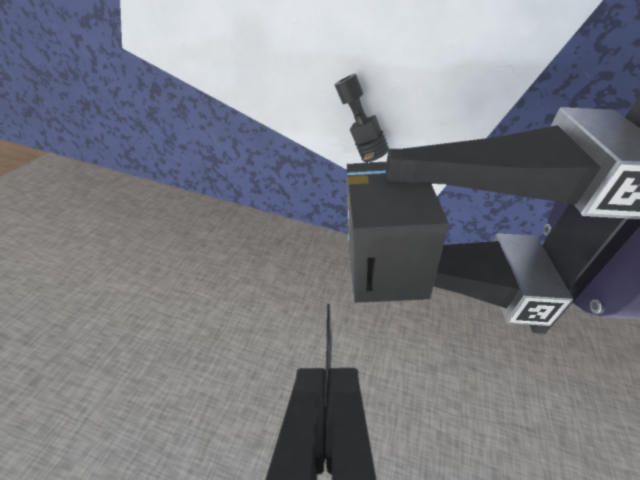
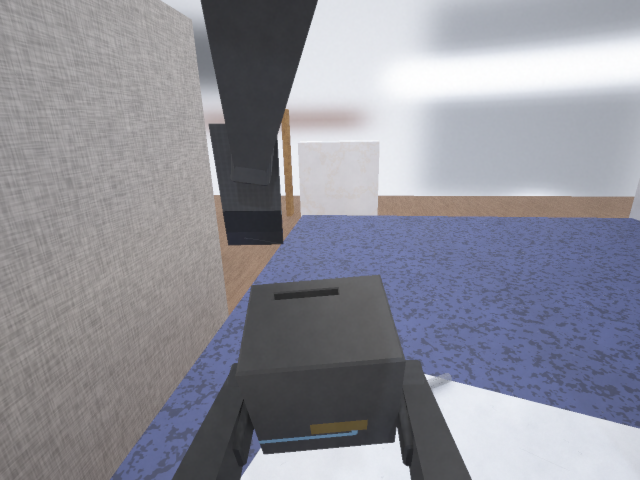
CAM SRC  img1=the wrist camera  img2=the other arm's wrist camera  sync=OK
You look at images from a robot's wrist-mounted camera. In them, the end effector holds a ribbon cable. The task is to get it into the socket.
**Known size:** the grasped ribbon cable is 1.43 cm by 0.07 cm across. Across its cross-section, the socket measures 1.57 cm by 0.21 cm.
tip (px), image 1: [329, 318]
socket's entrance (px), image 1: [370, 275]
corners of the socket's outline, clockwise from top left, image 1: [367, 258], [375, 258], [373, 291], [366, 292]
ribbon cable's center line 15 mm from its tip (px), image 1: [328, 361]
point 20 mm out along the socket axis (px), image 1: [379, 334]
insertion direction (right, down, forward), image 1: [-0.01, -0.68, 0.74]
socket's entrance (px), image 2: [305, 293]
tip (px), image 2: [256, 244]
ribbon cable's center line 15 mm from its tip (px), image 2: [250, 191]
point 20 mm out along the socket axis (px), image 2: [297, 223]
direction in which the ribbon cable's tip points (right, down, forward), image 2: [-0.02, 0.84, 0.54]
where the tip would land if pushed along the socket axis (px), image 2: [260, 262]
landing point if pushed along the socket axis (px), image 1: [329, 302]
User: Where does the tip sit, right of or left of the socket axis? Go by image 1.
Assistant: left
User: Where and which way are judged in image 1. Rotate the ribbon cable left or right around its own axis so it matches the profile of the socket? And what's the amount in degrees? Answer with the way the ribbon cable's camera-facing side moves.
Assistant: 0°
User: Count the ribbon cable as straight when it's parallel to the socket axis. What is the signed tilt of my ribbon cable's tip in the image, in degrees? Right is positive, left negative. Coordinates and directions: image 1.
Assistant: 2°
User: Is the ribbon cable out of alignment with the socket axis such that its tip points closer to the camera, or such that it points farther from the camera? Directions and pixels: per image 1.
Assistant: farther
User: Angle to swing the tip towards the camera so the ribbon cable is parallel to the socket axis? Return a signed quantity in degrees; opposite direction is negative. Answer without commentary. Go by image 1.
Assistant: 5
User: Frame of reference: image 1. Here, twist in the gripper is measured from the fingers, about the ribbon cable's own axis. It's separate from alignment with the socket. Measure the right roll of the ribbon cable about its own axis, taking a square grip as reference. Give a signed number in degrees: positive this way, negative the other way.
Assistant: 0
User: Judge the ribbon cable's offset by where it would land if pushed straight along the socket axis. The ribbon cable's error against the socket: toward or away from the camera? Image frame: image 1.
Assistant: Away
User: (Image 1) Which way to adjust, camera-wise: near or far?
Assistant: Near.
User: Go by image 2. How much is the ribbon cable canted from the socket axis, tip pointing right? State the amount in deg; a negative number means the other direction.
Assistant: -5
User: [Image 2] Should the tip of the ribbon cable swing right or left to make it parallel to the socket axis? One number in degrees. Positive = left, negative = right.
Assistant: -5
